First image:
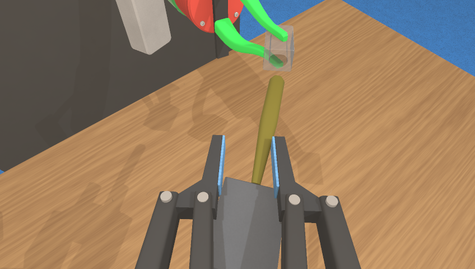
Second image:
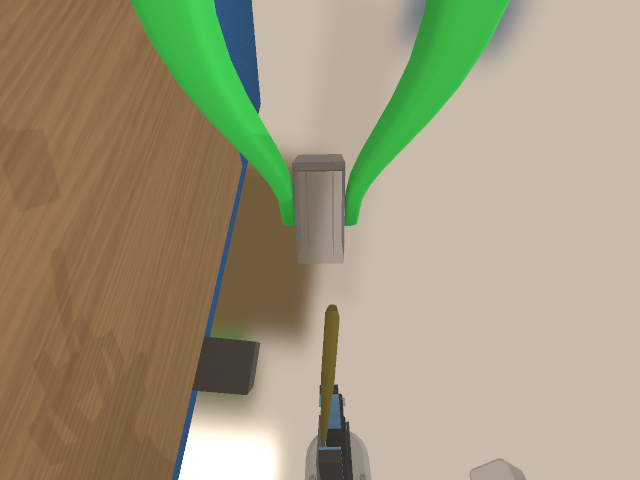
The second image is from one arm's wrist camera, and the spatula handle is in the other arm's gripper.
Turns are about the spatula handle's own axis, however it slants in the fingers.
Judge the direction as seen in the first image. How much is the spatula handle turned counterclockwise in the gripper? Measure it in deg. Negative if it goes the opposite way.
-4.1
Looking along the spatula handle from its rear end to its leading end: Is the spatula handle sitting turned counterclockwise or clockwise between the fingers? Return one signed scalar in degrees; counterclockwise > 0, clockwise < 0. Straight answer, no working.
-4.1
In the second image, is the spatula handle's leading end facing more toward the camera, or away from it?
toward
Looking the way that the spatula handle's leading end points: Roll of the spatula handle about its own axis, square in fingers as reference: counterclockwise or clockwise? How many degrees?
4.1° clockwise
